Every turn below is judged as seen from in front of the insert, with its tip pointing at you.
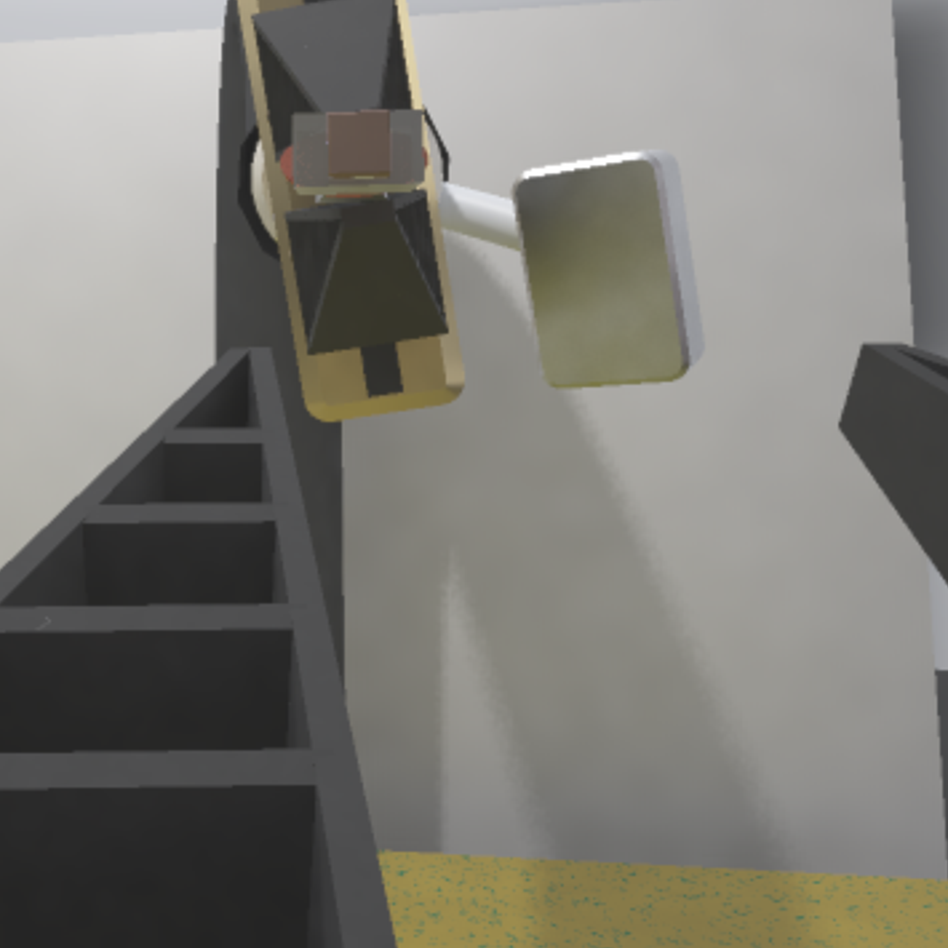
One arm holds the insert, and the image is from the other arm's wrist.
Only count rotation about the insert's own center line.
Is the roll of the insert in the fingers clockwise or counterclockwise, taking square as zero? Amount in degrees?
clockwise, 8.1 degrees

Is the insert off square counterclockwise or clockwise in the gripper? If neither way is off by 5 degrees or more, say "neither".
clockwise
